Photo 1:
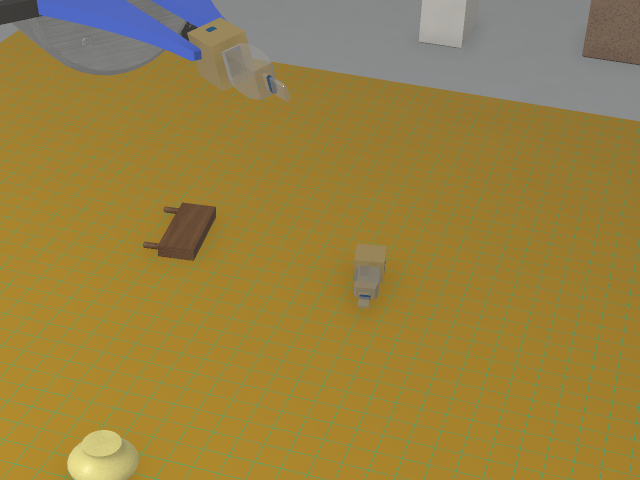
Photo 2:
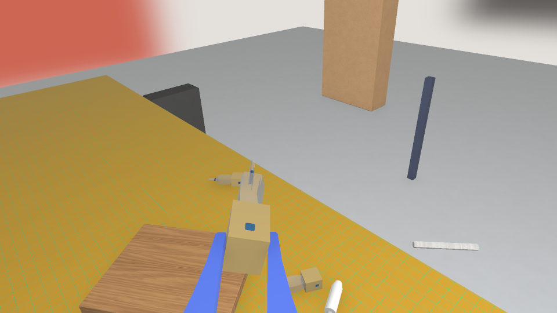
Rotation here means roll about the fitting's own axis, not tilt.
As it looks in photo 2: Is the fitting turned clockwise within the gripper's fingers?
yes

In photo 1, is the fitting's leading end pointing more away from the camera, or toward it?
toward
